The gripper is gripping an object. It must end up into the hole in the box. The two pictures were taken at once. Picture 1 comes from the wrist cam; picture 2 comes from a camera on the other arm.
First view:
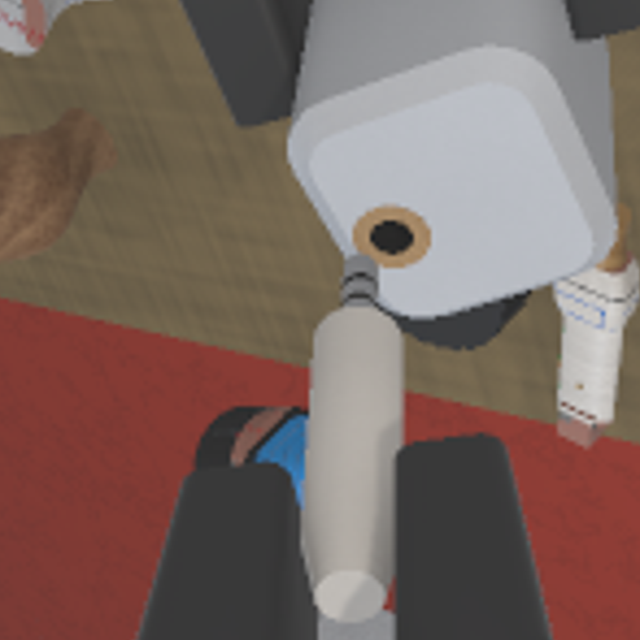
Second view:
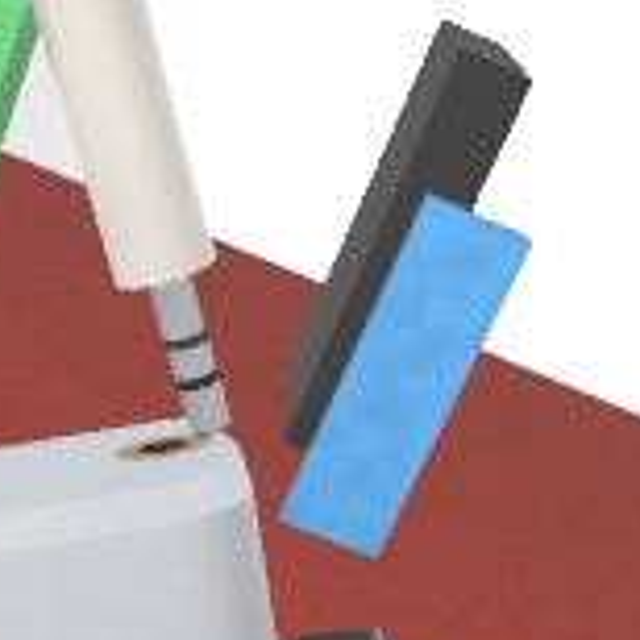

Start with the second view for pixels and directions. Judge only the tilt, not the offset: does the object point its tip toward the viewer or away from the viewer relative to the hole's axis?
away

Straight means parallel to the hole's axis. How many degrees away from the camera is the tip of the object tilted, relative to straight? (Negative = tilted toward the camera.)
7°

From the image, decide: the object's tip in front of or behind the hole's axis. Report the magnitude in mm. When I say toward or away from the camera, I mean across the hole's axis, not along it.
behind, 2.0 mm

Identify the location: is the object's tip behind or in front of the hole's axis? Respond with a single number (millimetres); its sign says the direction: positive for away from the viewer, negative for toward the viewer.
2.0

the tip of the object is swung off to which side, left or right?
right

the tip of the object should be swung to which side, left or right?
left

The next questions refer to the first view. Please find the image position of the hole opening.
(391, 237)

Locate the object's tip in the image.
(360, 266)

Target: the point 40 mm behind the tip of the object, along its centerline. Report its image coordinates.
(352, 520)

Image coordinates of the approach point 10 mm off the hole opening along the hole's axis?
(385, 303)

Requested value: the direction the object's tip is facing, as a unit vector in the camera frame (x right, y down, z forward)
[0.00, -0.62, 0.79]

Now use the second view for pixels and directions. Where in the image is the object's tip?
(212, 429)

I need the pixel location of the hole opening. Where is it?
(163, 447)

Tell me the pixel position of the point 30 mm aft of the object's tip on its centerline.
(108, 68)

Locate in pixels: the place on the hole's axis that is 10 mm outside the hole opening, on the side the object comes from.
(142, 327)

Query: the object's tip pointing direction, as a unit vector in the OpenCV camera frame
[0.27, 0.87, 0.42]

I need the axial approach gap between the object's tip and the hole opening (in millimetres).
0.3 mm

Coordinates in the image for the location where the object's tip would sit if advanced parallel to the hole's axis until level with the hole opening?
(212, 433)

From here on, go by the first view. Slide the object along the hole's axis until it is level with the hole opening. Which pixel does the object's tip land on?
(361, 263)
